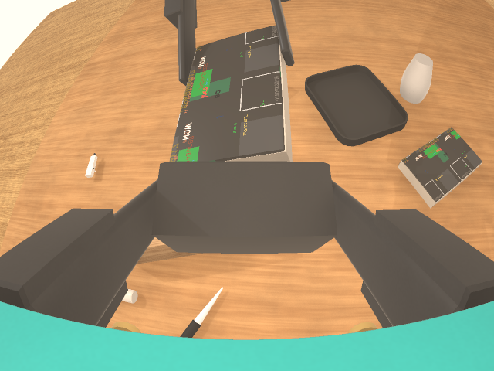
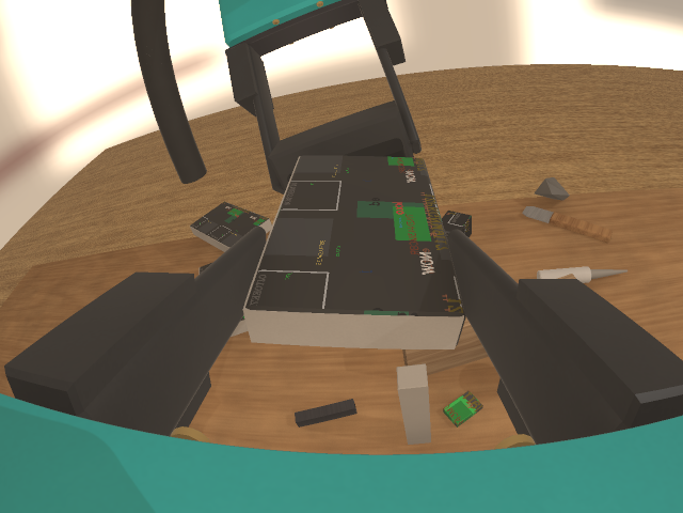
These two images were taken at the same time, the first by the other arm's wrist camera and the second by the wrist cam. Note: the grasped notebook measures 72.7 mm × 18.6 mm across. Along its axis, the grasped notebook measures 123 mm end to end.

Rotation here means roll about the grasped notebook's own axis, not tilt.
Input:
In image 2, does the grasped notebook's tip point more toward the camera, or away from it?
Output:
away
